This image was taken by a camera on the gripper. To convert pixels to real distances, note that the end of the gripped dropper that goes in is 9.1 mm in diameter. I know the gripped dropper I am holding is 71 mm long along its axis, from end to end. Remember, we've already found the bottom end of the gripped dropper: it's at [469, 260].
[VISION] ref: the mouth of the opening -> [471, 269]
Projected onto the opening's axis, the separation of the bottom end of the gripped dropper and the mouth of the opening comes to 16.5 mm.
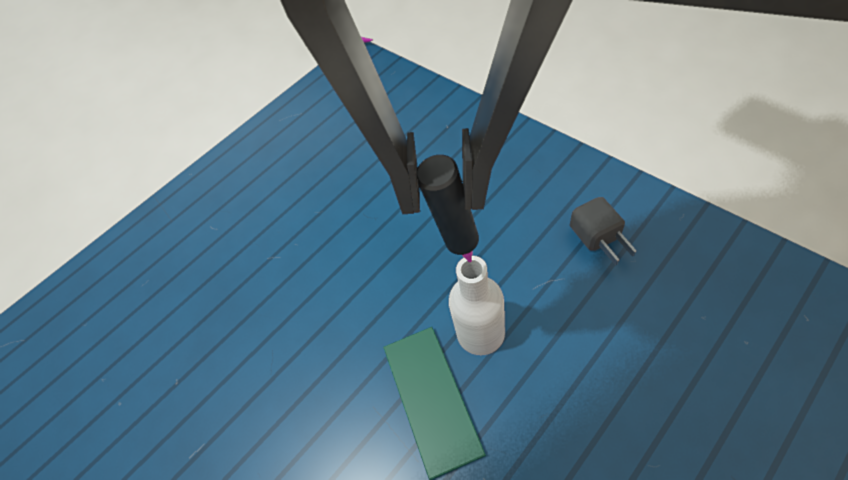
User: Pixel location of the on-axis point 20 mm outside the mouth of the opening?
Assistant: [468, 248]

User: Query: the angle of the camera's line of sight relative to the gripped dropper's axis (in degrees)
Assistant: 26.7 degrees

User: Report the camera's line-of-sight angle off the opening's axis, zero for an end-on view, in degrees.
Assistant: 28.6 degrees

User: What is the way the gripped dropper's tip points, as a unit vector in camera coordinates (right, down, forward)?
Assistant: [0.24, 0.46, 0.86]

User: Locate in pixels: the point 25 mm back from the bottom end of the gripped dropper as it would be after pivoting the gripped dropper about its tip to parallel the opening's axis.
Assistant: [465, 231]

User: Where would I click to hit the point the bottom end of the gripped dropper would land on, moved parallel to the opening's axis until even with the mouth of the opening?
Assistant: [472, 277]

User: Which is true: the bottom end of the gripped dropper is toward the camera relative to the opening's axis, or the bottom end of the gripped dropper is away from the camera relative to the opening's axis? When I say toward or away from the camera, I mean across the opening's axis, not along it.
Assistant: toward

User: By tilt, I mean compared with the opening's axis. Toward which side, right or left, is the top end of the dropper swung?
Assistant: left

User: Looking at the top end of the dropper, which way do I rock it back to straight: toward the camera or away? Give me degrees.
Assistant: Away from the camera, 3.4°

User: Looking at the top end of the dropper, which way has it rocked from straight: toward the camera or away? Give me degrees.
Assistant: Toward the camera, 3.4°

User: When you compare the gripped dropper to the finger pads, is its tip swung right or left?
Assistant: right

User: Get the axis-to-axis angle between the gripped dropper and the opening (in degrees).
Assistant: 6.5 degrees
